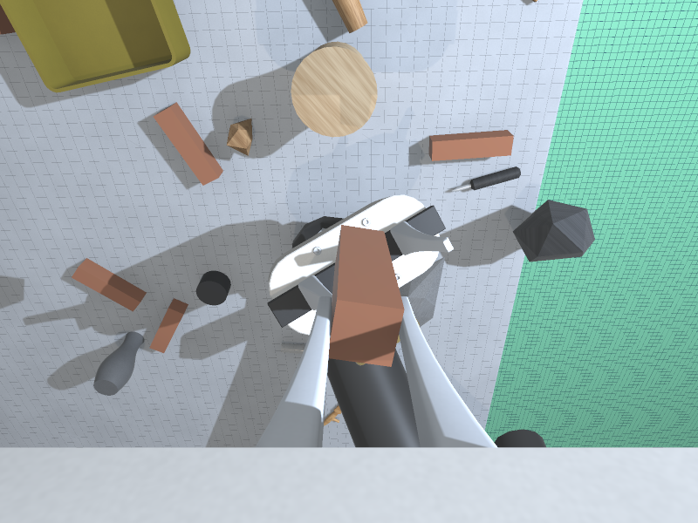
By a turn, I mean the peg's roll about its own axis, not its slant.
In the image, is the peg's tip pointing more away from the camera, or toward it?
Away
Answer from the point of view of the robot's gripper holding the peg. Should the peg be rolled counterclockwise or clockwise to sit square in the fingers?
Counterclockwise
